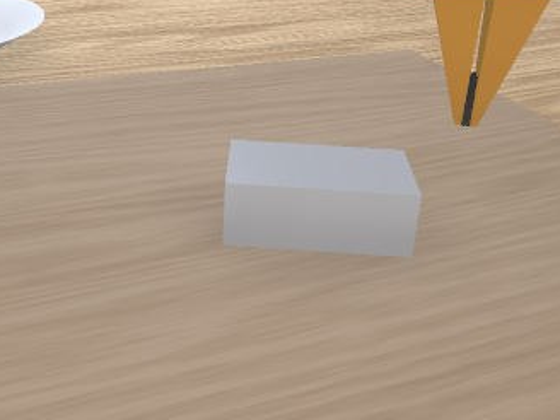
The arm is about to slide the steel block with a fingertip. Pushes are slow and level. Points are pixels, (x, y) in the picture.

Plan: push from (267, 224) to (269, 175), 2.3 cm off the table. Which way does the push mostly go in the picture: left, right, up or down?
up

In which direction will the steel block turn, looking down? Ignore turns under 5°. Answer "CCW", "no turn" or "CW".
CW
